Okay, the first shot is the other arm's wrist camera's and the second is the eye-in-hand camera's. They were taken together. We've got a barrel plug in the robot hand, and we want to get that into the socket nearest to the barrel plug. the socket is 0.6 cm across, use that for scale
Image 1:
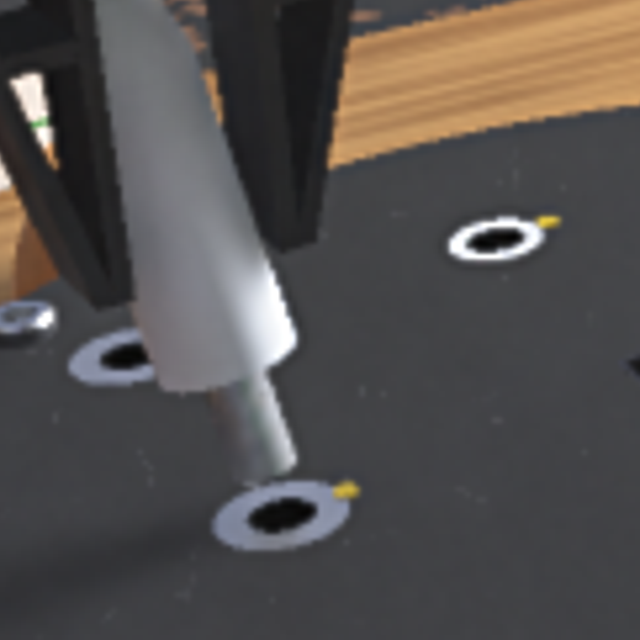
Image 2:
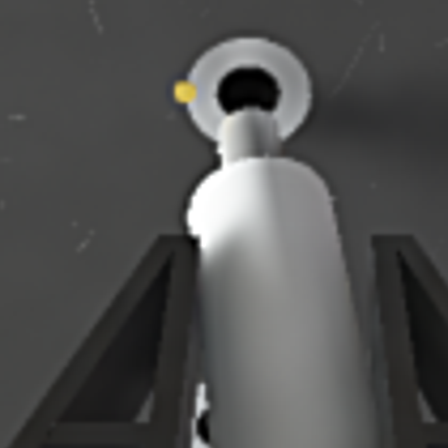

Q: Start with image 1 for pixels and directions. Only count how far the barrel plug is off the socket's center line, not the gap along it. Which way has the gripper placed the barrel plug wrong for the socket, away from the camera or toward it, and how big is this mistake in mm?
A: Away from the camera, 2 mm.
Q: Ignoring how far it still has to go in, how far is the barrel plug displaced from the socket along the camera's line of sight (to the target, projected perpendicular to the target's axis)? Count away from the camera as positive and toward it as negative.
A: +2 mm
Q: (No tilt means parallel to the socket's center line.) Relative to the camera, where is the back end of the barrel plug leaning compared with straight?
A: Away from the camera
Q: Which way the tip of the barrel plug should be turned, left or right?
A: It should be turned to the left.
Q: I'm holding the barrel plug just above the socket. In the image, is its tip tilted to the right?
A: Yes
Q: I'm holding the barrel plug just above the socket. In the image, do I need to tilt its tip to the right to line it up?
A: No
